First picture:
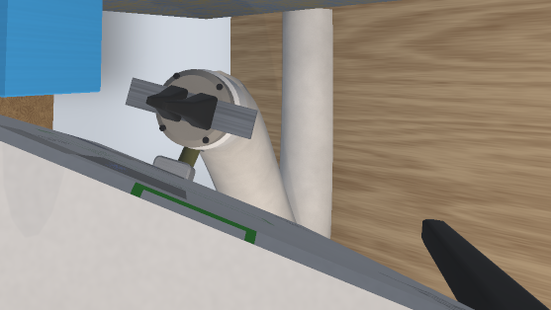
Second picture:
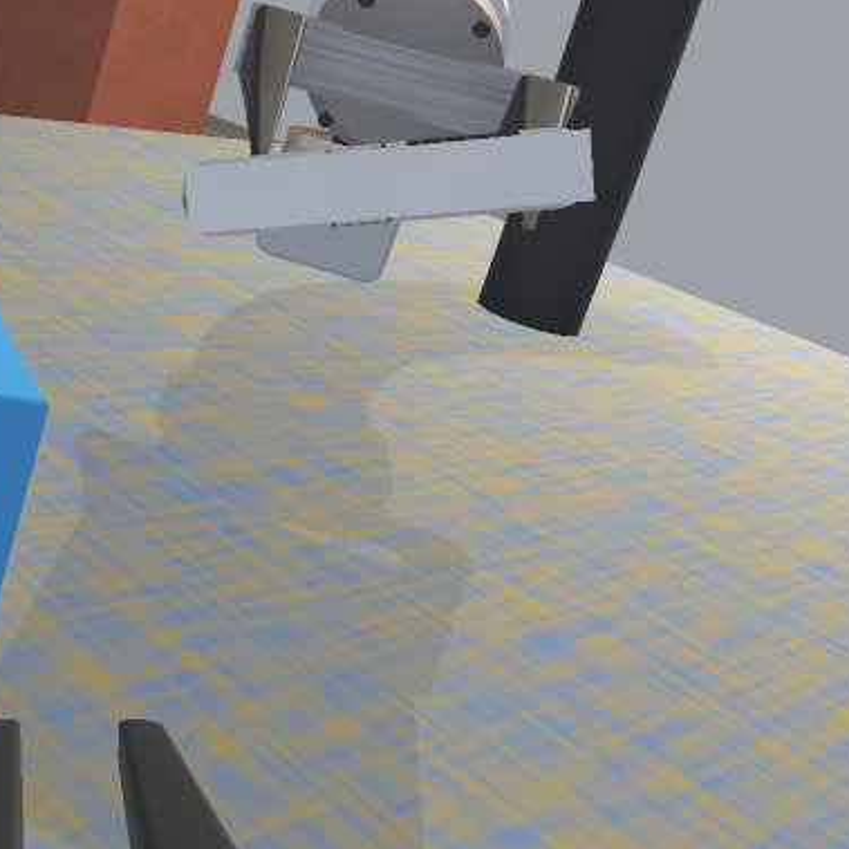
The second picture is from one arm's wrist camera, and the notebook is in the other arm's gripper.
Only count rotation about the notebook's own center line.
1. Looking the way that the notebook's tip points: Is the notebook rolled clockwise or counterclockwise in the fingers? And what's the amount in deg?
21 deg clockwise

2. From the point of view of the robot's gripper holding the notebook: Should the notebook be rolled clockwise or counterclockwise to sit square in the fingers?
counterclockwise

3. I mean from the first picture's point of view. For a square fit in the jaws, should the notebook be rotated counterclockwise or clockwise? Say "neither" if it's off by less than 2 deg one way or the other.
counterclockwise

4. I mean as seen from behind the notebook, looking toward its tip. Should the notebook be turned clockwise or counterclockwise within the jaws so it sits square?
counterclockwise
